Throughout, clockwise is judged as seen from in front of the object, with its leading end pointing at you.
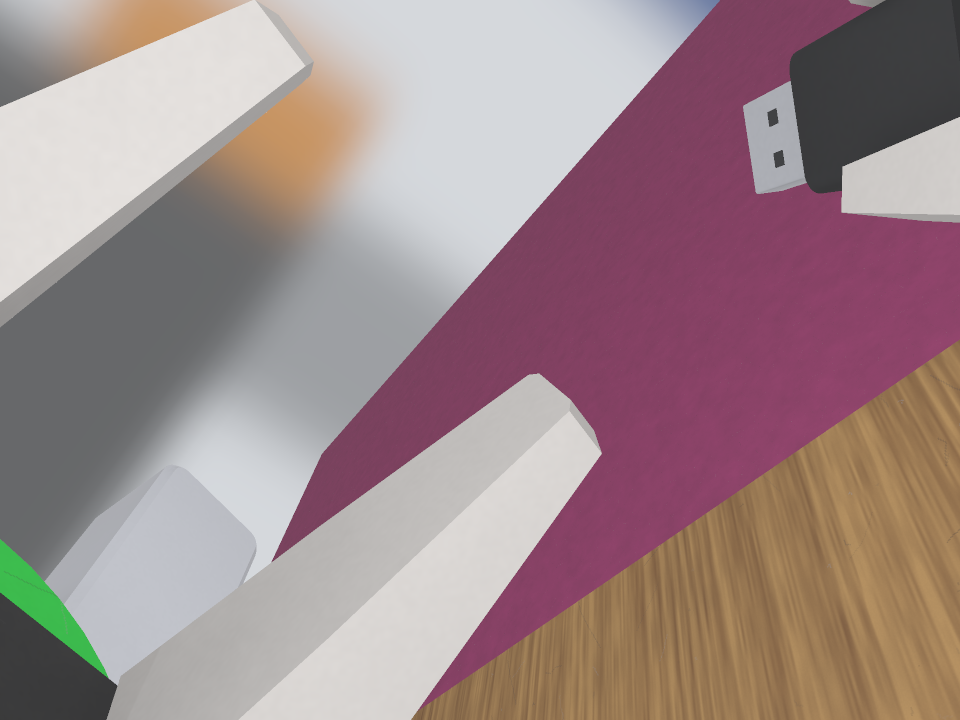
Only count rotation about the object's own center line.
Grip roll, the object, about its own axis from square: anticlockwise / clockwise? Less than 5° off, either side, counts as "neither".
Clockwise
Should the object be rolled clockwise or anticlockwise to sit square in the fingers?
Anticlockwise
